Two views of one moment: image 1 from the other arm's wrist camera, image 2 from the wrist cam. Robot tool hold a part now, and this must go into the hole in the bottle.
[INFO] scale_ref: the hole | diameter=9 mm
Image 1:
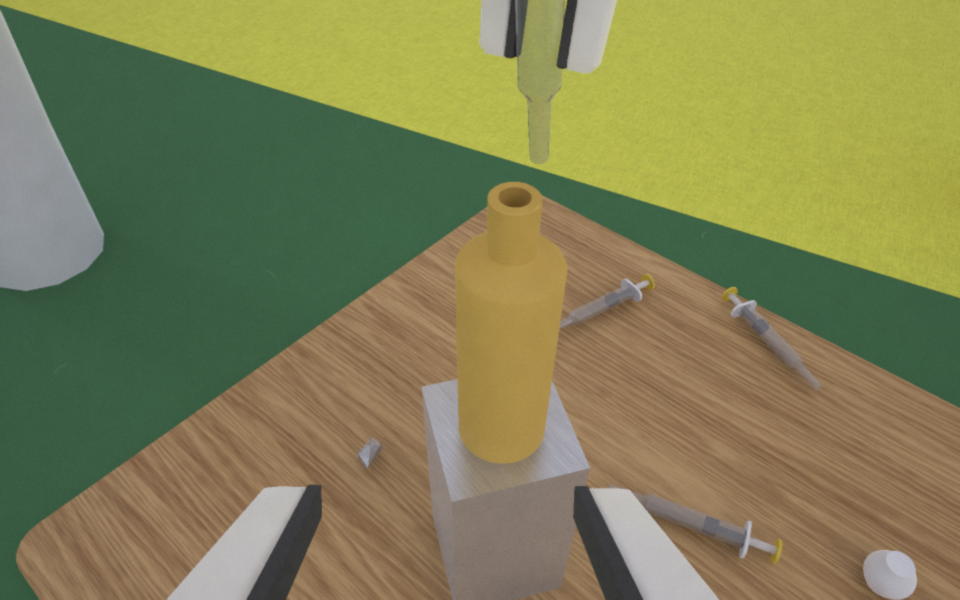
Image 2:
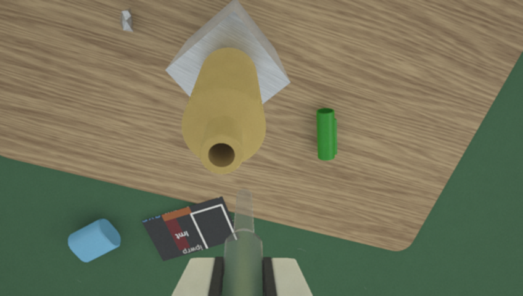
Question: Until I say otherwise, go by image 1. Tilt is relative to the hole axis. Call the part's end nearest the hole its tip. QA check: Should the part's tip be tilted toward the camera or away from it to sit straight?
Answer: The tip should be tilted 7° toward the camera.
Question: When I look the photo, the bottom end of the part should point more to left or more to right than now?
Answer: left
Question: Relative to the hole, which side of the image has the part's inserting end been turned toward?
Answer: Right
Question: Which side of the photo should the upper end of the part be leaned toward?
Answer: The right.
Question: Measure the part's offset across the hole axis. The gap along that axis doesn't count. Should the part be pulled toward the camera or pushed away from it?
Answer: pushed
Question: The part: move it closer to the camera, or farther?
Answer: Farther
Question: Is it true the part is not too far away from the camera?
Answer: Yes
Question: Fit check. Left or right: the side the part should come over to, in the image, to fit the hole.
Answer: Left
